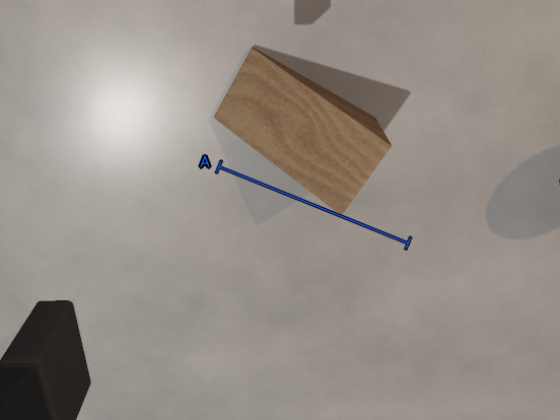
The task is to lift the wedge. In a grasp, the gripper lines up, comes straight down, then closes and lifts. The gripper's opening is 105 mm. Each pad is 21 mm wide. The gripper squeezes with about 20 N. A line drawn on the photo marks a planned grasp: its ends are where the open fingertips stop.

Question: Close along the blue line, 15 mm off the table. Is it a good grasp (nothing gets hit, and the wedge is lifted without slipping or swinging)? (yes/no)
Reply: no
